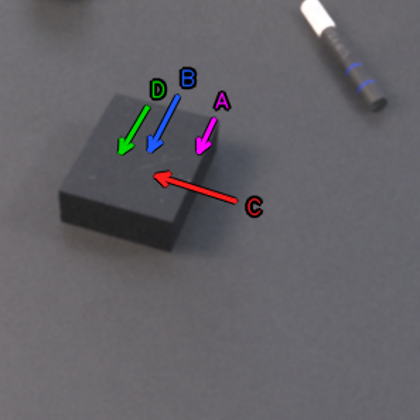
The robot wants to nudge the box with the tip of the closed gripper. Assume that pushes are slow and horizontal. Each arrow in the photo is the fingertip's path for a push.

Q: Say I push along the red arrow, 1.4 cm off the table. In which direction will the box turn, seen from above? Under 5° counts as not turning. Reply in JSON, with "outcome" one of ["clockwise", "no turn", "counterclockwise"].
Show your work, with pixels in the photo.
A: The push goes from (235, 201) to (156, 175).
In the photo, it goes mostly left.
The center of mass is at (141, 169).
The push's line passes through the center of mass.
Pushing left, through the center of mass, slides it with almost no turn.
Answer: {"outcome": "no turn"}
